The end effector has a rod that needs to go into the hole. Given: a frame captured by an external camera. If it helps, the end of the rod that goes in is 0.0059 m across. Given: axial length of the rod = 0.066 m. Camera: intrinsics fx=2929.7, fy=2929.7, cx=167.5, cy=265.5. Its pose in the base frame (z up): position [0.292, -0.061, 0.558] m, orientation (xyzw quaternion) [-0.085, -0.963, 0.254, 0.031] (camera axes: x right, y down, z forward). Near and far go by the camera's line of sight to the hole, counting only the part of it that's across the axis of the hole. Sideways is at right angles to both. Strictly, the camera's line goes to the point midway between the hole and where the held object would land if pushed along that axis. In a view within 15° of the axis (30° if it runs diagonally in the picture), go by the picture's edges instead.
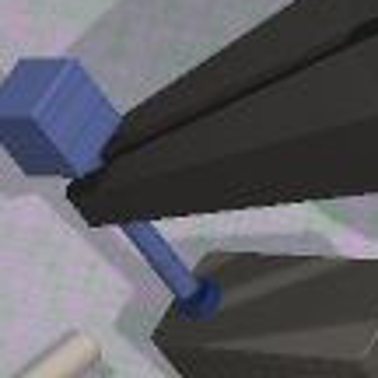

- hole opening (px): (196, 293)
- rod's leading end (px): (188, 292)
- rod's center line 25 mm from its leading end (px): (128, 216)
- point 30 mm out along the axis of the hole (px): (124, 202)
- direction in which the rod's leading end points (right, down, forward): [0.52, 0.66, 0.55]
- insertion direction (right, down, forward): [0.52, 0.66, 0.55]
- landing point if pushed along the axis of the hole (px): (189, 292)

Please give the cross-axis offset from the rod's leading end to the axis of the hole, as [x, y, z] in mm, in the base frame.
[-1.4, 1.3, 1.5]

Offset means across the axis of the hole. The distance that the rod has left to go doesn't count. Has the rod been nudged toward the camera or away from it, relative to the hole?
Away from it

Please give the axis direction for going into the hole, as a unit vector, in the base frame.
[-0.47, 0.39, -0.79]

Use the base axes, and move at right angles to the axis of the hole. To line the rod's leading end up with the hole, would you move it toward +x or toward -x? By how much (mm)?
-x, 1.4 mm
